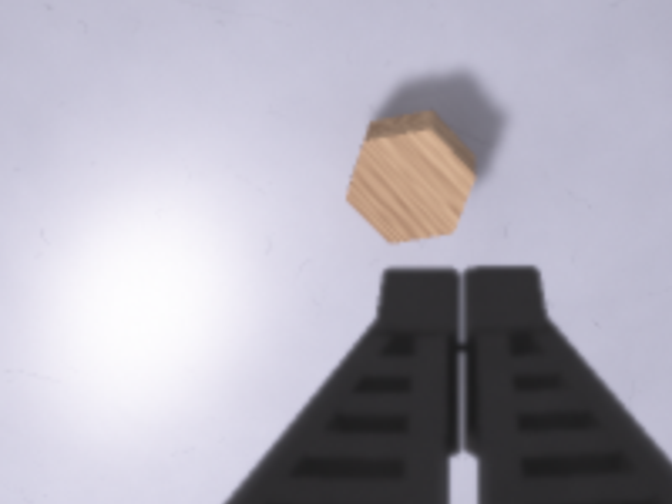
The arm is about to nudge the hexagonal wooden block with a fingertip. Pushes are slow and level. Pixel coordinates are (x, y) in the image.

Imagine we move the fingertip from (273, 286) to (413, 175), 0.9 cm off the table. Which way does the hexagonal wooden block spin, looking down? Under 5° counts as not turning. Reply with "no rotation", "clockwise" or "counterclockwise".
no rotation
